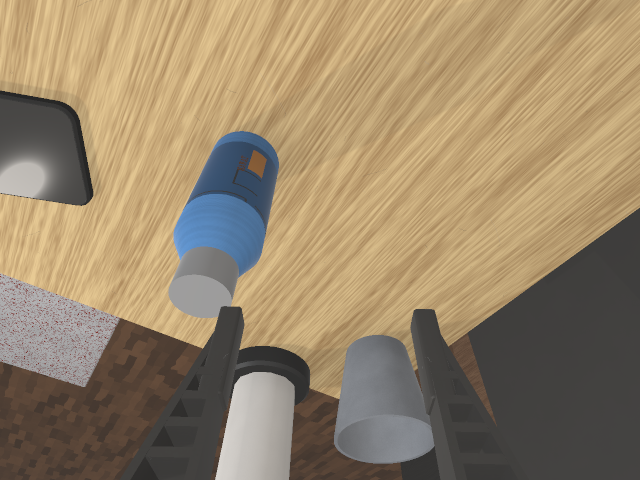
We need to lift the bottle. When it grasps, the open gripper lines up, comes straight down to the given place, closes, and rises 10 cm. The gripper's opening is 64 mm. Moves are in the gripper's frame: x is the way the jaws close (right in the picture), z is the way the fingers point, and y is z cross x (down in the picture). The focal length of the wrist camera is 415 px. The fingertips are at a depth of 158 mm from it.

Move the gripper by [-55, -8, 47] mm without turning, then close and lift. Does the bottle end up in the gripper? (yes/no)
no
